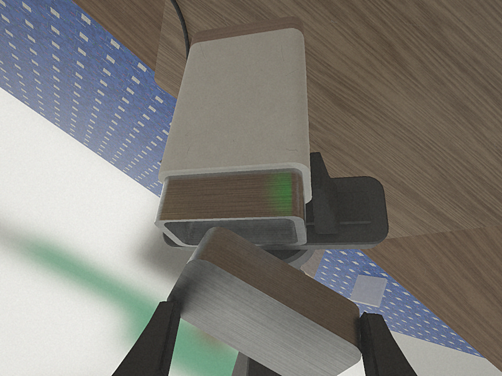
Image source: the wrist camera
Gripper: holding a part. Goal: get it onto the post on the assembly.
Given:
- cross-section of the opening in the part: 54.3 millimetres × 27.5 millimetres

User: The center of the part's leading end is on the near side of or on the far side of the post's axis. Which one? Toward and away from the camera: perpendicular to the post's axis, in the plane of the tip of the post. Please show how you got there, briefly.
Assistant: Leading end at (268, 290), post at (232, 233)
Gap along the axis ≈ 19.2 mm
Pushed straight on, it lands at (270, 238)
Its miss has a component of 2.9 px to the far side
Scale that way ≈ 0.97 px/mm
Offset = 2.9 / 0.97 = 3.0 mm
Answer: Far side
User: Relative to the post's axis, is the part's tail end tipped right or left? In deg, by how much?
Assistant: Left, 13 degrees
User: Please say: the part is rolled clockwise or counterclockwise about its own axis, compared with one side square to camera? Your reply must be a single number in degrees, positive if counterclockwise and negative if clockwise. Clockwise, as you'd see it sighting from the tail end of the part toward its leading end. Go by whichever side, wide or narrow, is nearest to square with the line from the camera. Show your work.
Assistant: Across its leading end, its midline runs from (196, 249) to (339, 331)
Square to the camera, that would run from (191, 265) to (351, 317)
So it's rolled about 18° clockwise
Answer: -18
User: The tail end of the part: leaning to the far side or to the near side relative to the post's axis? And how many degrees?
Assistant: Near side, 28 degrees
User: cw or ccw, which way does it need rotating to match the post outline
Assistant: ccw
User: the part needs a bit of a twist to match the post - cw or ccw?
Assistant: ccw
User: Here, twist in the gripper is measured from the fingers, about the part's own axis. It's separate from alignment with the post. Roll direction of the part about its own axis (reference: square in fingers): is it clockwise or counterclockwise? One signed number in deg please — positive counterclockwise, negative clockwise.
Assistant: -25
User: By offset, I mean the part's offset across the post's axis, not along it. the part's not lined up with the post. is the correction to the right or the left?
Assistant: to the left
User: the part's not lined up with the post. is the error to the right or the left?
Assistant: to the right
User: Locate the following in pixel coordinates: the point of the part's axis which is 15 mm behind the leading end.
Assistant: (258, 327)
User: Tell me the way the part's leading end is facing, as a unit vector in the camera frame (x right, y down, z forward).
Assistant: [0.26, -0.49, 0.83]
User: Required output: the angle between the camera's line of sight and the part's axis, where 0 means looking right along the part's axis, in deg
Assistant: 50 degrees
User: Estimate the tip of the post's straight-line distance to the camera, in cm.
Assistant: 11.7 cm
